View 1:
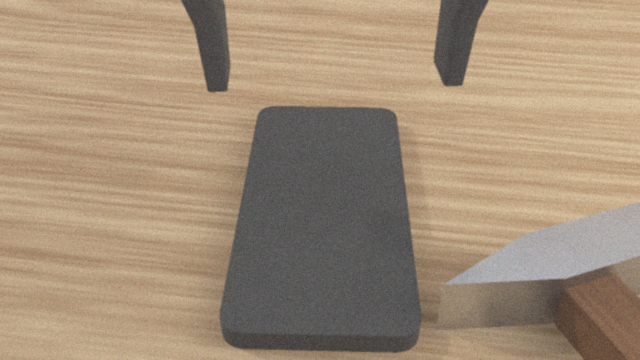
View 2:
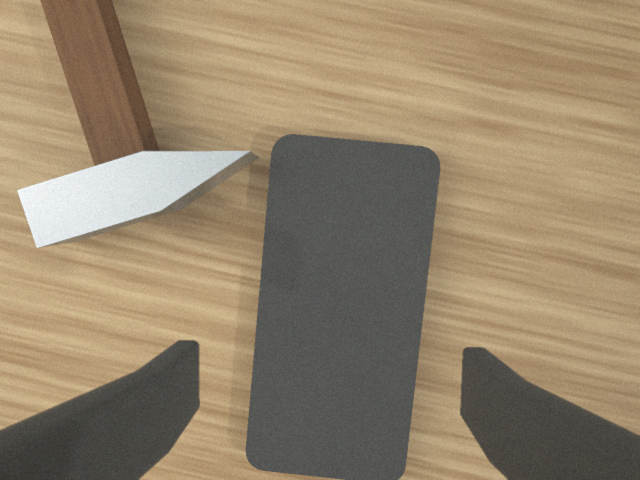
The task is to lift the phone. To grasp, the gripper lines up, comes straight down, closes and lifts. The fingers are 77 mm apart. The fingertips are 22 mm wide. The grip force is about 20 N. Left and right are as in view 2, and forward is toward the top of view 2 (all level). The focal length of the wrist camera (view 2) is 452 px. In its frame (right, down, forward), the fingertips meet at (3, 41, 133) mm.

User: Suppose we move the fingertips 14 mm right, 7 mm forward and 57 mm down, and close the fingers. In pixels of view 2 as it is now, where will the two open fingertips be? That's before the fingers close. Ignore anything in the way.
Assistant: (272, 308) and (457, 312)

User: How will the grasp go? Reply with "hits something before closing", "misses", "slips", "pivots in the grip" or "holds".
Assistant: hits something before closing
